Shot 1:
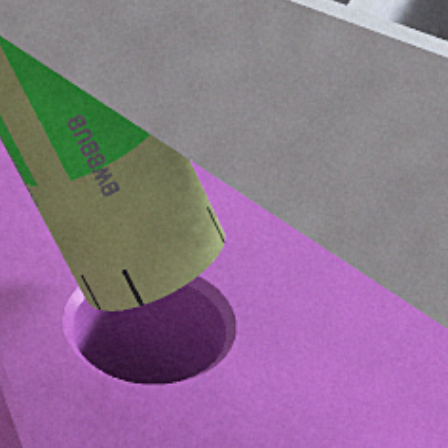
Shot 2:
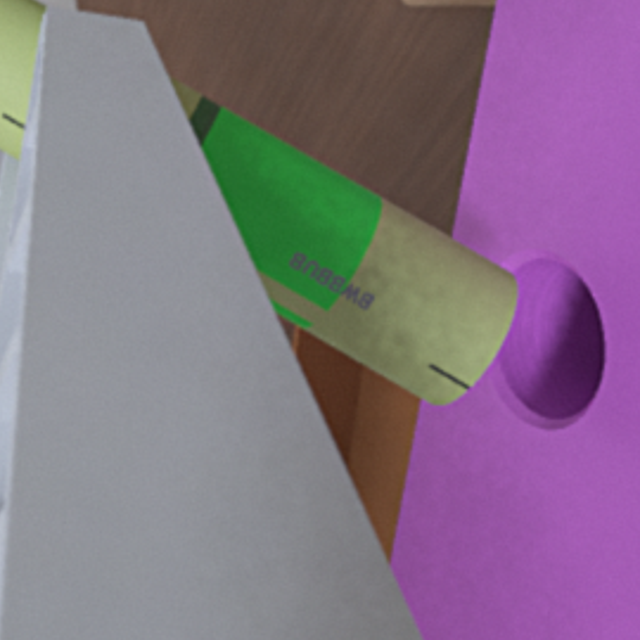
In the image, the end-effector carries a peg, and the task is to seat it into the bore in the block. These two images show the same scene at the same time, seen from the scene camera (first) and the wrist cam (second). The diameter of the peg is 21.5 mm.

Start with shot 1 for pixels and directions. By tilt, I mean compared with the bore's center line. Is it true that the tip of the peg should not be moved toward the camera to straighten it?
Yes
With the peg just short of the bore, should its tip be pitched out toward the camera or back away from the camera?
Back away from the camera
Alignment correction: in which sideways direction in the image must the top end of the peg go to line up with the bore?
Right
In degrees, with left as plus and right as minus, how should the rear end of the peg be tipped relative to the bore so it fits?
-28°
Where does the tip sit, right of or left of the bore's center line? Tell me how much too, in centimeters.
0.01 cm right
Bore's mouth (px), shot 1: (149,322)
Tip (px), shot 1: (154,265)
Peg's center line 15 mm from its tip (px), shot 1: (109,175)
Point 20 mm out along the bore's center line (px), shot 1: (157,216)
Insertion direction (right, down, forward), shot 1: [-0.01, 0.68, 0.73]
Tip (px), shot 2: (468,336)
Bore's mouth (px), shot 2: (537,337)
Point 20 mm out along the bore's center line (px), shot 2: (412,334)
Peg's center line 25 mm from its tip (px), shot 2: (310,244)
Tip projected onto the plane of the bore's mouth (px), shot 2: (537,338)
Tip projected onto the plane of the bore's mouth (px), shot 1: (150,322)
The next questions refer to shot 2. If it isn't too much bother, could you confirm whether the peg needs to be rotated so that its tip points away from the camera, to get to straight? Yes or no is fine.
Yes
